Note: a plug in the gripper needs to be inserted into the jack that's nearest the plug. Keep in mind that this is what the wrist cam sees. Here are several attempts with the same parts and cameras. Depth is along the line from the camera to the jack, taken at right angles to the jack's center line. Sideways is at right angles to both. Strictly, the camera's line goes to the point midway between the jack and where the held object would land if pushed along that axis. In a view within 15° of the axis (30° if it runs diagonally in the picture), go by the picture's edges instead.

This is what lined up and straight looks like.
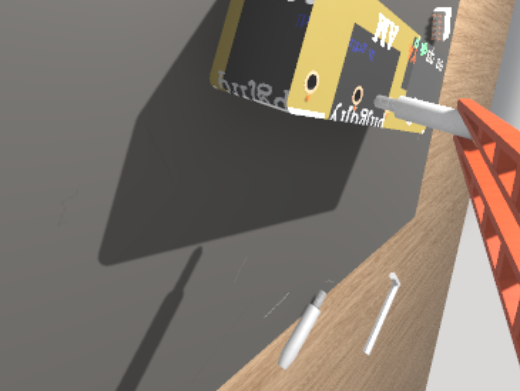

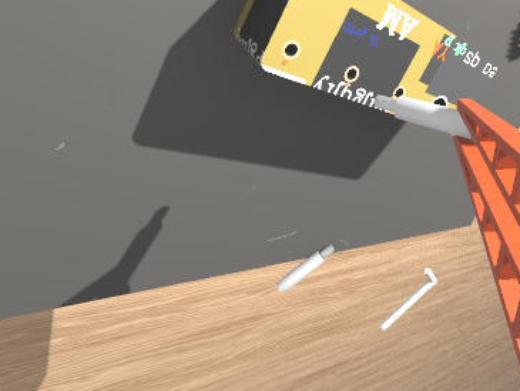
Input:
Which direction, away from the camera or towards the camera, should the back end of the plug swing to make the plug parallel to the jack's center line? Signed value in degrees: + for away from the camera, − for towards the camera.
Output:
-17
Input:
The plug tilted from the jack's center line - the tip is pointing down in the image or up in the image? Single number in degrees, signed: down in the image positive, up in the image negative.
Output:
20
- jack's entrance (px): (351, 74)

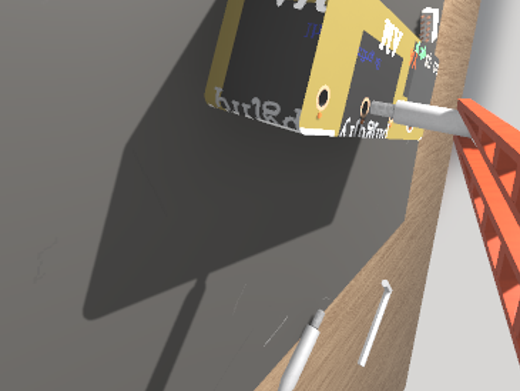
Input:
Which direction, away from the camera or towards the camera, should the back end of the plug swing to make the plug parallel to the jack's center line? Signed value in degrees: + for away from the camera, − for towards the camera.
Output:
-7
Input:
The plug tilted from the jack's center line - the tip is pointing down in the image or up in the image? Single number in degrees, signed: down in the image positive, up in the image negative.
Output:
3
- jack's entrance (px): (365, 107)

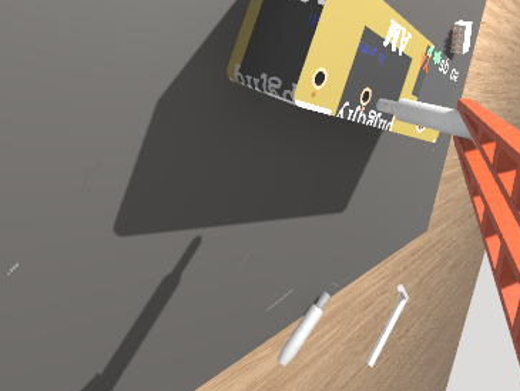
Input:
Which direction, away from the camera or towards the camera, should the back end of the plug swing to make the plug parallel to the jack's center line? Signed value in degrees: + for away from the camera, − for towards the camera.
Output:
1
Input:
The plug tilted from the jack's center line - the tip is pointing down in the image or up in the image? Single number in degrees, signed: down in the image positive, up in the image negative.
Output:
4
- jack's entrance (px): (365, 96)

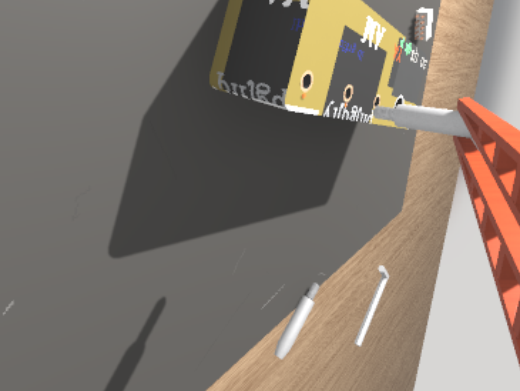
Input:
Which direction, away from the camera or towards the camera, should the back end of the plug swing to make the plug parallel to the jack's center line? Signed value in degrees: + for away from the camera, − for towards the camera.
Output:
4
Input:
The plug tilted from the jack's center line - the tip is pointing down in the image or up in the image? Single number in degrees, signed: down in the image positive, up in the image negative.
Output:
6
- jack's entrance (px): (348, 93)

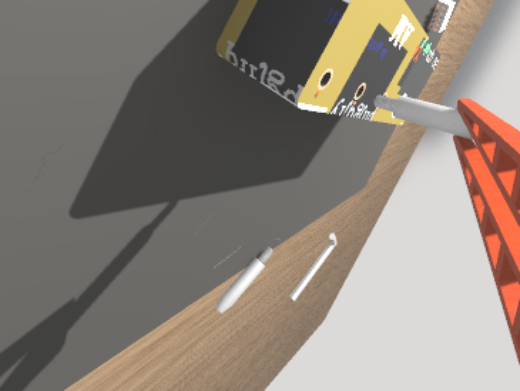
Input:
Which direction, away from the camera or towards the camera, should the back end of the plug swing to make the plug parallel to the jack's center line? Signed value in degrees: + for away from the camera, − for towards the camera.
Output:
9
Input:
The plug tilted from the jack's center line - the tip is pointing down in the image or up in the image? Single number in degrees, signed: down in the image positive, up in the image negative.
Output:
14
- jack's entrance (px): (360, 91)

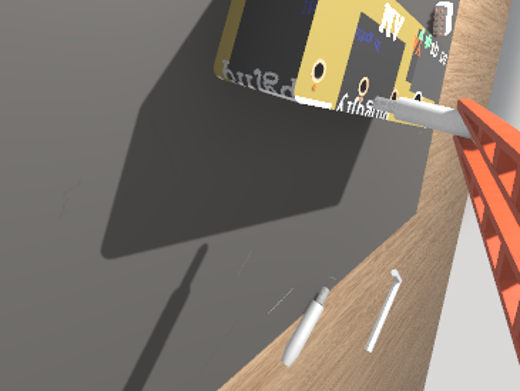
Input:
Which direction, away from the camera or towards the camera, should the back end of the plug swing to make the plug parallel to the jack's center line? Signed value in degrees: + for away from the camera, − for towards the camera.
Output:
-2
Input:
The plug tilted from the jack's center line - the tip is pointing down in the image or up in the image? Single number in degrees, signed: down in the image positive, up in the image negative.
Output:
1
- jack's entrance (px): (363, 86)

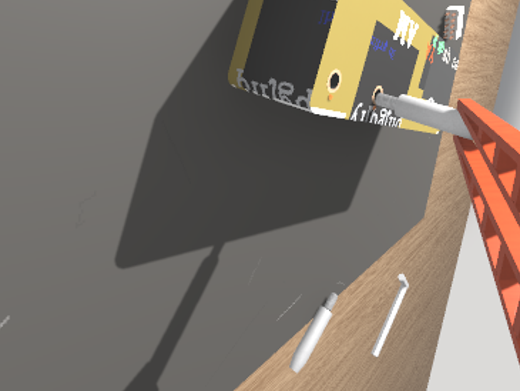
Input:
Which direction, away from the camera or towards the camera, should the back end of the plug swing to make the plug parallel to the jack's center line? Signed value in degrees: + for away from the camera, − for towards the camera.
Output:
1
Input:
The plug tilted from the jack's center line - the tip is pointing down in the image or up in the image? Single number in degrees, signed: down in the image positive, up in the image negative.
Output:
-1
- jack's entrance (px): (377, 95)
